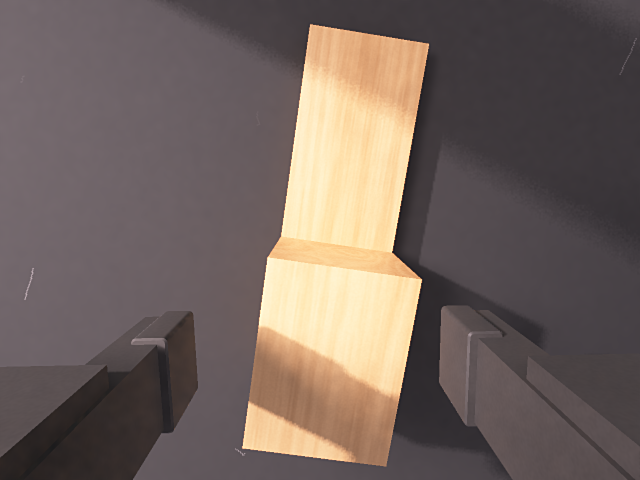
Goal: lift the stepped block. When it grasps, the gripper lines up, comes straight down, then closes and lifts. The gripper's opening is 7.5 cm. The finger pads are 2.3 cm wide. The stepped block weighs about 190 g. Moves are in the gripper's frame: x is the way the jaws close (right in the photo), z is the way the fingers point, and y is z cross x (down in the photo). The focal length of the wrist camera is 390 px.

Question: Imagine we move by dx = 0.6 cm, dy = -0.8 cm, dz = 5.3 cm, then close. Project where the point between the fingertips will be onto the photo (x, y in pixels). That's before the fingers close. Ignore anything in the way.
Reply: (331, 280)

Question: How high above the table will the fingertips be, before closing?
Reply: 2.9 cm

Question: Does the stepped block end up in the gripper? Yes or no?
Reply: Yes

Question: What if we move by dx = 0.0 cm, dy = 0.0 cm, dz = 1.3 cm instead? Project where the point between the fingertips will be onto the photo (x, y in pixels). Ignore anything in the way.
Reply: (318, 332)

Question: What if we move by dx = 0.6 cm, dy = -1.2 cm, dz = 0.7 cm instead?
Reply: (335, 303)

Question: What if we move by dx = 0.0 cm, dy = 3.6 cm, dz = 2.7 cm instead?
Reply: (320, 405)

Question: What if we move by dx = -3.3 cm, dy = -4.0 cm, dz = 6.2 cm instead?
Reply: (242, 207)

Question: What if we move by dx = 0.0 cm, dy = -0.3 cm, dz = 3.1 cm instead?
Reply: (317, 307)

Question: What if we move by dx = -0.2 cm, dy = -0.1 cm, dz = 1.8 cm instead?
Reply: (312, 325)

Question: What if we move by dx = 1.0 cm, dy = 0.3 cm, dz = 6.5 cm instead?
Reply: (338, 295)
